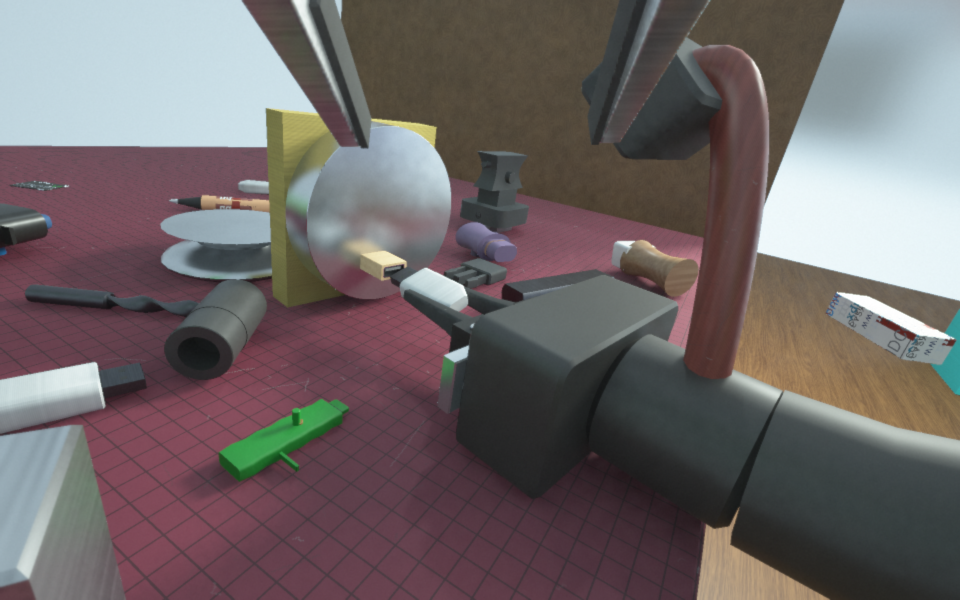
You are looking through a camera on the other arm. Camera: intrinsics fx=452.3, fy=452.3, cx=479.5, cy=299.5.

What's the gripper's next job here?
Roll the grasped part 19° clockwise, as seen from its tail end. Move the grasped part 1.6 mm towards the camera. Then slide it straight in.

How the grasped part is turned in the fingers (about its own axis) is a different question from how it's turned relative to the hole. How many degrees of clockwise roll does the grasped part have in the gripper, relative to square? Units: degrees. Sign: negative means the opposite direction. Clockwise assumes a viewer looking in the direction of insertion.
-19
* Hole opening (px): (394, 270)
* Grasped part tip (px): (399, 274)
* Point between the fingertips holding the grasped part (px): (425, 288)
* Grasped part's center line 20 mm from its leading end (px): (425, 288)
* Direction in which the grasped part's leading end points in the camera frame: [-0.73, -0.36, 0.58]
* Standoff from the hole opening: 3.2 mm
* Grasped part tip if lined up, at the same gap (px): (397, 272)
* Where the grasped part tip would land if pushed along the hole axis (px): (395, 272)
